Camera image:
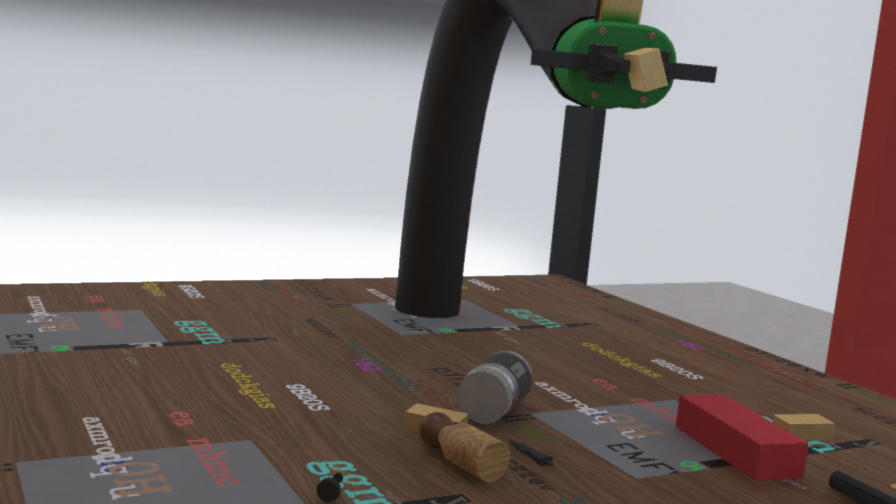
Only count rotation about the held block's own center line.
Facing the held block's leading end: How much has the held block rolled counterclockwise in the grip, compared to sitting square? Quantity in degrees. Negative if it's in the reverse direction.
22
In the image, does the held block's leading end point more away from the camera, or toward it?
Toward
